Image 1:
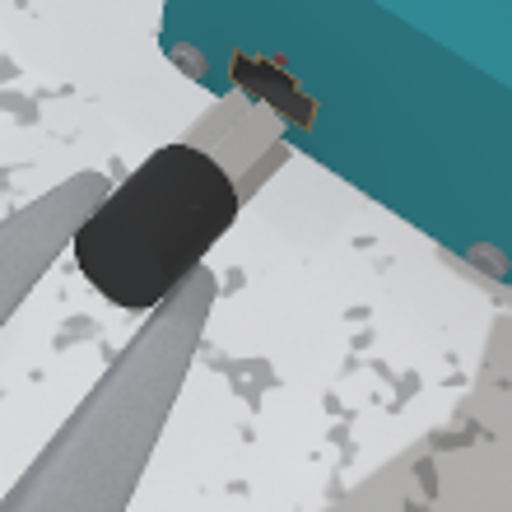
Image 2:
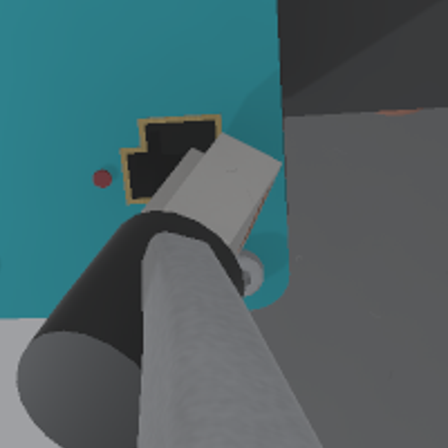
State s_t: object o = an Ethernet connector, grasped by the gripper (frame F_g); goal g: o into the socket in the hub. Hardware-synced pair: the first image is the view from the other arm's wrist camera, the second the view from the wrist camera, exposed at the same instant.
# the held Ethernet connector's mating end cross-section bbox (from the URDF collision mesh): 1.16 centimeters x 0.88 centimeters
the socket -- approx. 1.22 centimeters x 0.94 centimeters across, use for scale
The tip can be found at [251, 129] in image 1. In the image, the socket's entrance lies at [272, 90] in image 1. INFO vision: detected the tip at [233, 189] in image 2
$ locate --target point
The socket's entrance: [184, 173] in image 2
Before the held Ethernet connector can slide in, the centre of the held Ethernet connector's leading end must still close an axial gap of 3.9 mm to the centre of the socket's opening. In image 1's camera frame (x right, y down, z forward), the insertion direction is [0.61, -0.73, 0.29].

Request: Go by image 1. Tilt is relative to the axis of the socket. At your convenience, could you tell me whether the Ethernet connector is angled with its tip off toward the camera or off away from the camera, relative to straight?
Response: Away

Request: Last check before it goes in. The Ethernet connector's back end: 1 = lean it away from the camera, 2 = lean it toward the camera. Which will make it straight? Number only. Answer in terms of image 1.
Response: 1

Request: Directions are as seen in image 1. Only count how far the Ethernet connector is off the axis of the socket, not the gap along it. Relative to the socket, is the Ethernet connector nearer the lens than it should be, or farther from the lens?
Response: Farther

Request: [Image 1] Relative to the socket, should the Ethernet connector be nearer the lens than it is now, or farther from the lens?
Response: Nearer

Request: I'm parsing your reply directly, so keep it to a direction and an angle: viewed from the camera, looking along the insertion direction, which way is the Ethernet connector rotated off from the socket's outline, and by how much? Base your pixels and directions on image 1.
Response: clockwise 24°

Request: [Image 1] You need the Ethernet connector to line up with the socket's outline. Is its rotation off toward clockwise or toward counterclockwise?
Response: It's off toward clockwise.
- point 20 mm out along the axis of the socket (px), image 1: [183, 198]
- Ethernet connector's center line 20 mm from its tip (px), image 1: [174, 208]
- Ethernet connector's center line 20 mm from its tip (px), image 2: [155, 303]
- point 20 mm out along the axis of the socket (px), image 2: [177, 287]
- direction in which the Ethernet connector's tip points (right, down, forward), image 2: [0.44, -0.48, 0.76]
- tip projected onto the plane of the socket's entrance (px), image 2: [233, 170]
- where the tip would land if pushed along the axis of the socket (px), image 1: [267, 108]

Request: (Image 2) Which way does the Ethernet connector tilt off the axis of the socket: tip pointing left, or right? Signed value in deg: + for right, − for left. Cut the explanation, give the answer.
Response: 20

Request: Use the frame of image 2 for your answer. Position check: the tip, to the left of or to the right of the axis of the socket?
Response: right

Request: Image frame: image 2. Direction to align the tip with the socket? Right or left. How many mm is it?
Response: left, 5.0 mm
